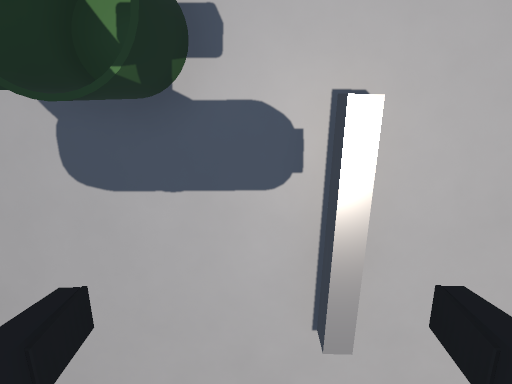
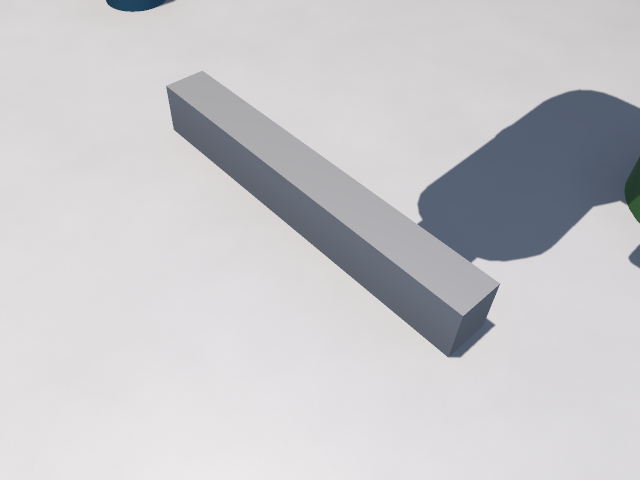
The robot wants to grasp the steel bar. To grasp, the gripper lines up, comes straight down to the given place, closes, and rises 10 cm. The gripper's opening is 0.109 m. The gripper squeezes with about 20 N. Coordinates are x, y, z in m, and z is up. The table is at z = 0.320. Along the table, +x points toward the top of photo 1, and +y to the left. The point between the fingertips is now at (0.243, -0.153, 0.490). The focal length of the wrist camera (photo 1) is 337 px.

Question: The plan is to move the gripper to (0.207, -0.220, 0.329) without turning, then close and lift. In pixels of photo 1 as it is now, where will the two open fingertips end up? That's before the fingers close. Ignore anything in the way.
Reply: (274, 225) and (409, 225)

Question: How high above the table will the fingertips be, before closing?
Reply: 0.009 m

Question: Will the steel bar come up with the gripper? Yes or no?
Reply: Yes
